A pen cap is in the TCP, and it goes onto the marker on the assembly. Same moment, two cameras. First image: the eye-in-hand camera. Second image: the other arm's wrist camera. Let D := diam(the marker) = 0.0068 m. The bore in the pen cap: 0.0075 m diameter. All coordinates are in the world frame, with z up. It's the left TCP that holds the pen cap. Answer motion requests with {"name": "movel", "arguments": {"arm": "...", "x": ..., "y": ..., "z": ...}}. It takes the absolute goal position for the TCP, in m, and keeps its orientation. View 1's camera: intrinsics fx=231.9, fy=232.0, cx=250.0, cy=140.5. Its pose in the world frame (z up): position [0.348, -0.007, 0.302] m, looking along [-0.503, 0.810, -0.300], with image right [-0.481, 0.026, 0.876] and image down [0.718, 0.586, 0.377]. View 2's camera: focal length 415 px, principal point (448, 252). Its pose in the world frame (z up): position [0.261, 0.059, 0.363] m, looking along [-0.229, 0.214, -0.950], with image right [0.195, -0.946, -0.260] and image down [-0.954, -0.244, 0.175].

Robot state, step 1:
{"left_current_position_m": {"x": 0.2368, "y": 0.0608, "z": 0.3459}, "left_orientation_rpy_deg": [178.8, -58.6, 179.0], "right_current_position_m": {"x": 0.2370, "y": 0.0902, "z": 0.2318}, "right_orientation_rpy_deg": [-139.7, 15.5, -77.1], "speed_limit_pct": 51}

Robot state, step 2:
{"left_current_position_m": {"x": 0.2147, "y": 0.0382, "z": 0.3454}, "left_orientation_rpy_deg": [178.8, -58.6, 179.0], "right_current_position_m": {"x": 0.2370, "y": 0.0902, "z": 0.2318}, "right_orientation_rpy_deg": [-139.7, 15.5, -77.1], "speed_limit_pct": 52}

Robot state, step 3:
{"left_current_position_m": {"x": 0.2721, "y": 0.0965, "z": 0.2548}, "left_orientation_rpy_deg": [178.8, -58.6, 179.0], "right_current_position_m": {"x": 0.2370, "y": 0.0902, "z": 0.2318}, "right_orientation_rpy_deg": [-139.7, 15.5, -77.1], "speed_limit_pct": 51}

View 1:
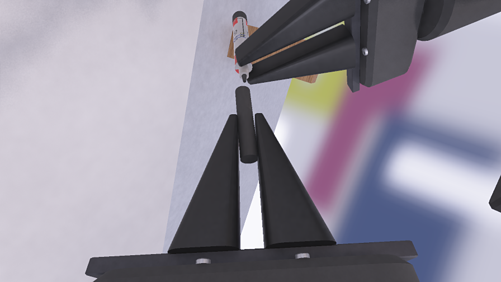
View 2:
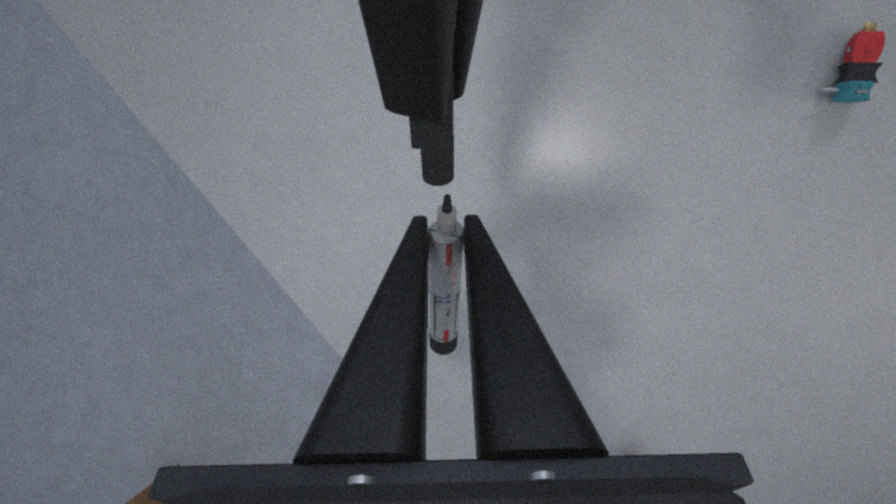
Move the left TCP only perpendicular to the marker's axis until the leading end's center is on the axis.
{"name": "movel", "arguments": {"arm": "left", "x": 0.2712, "y": 0.0929, "z": 0.2563}}
